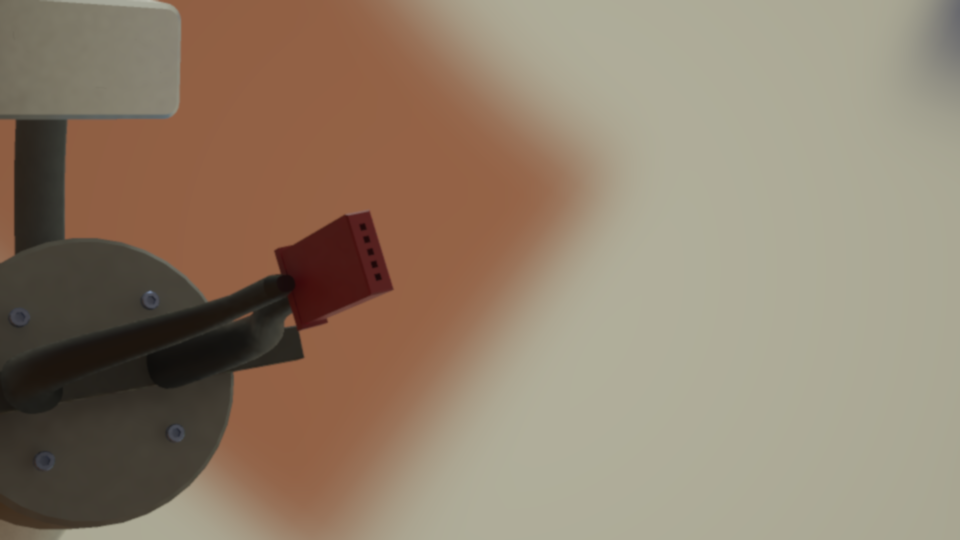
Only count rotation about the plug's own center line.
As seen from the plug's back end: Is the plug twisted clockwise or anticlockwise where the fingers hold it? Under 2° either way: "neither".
clockwise
